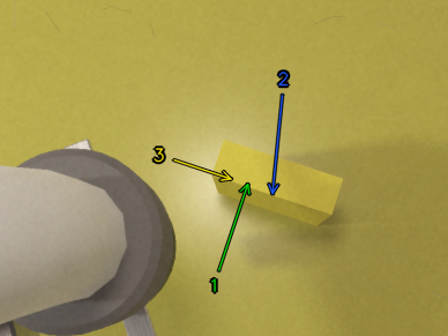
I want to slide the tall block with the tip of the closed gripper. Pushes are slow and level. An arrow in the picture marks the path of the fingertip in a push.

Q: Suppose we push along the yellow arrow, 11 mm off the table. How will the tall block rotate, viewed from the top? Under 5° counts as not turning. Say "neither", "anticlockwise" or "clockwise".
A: neither
